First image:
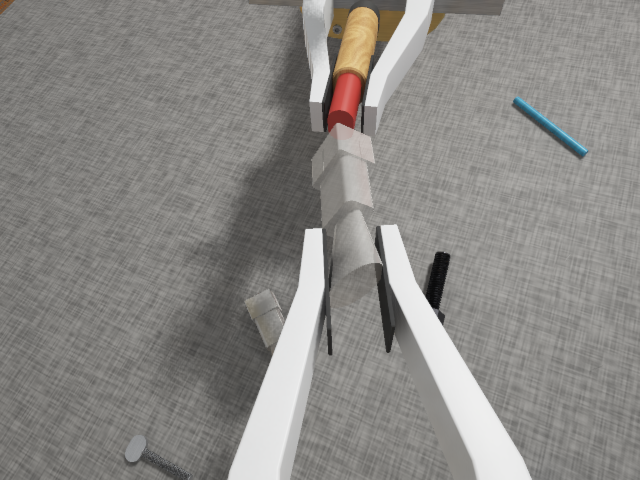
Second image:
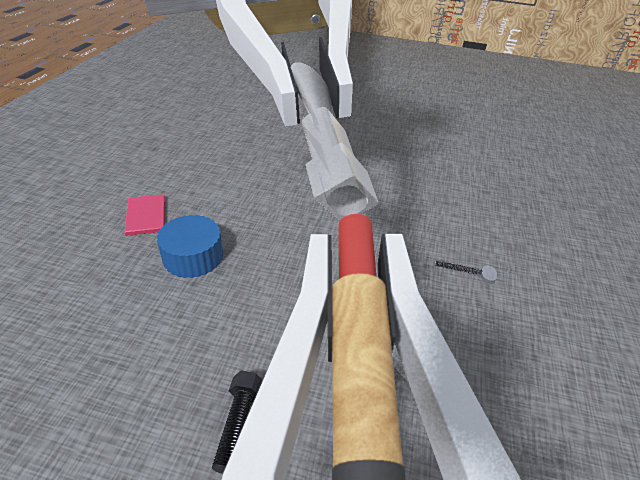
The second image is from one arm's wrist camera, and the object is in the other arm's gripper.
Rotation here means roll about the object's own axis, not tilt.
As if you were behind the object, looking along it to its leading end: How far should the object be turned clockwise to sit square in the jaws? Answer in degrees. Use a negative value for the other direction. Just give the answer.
-30.8
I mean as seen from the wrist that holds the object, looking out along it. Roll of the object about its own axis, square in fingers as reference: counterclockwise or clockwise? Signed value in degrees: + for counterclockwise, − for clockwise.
-30.8
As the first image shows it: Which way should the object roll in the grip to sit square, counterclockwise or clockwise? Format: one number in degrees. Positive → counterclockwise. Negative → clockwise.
30.8
